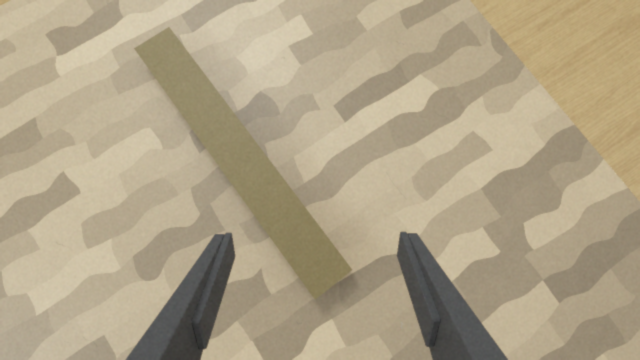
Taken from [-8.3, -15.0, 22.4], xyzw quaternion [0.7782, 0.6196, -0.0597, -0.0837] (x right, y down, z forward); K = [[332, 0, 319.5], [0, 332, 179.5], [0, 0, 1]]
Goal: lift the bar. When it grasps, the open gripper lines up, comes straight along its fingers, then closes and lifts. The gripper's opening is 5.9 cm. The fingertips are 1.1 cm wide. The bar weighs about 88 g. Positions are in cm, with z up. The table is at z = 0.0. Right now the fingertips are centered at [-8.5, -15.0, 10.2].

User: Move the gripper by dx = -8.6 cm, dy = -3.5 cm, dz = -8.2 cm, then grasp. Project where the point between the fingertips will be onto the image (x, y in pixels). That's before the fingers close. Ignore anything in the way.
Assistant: [233, 127]

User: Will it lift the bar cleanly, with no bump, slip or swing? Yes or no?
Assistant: No

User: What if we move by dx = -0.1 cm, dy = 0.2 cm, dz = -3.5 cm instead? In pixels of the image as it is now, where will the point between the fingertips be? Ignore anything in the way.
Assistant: [319, 241]

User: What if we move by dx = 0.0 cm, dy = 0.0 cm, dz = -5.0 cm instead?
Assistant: [316, 245]

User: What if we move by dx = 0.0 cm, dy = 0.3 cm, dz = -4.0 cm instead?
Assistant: [322, 243]
